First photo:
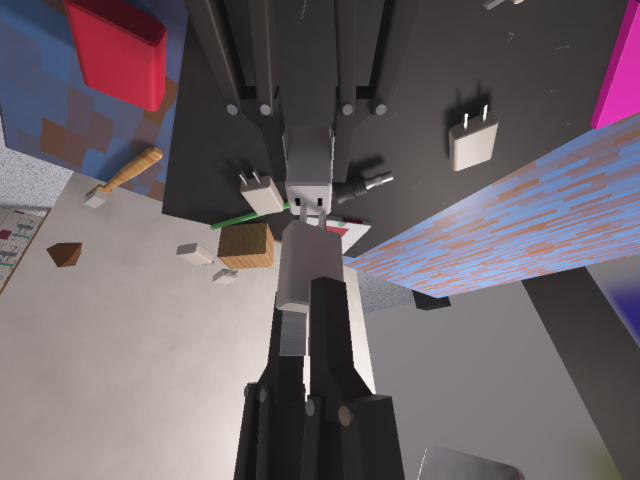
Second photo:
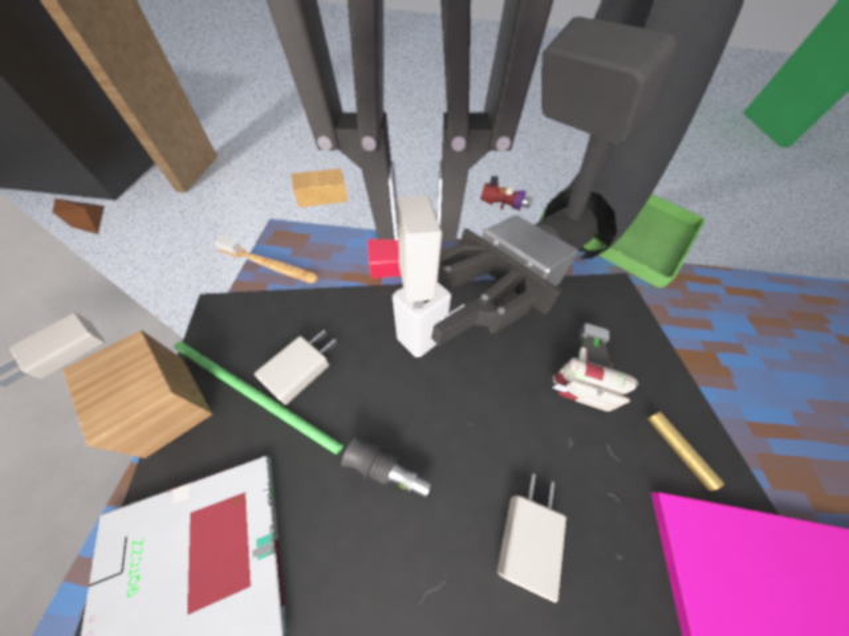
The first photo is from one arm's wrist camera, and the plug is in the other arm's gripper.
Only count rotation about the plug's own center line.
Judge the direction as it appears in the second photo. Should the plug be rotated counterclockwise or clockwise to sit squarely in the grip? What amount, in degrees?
clockwise, 12 degrees
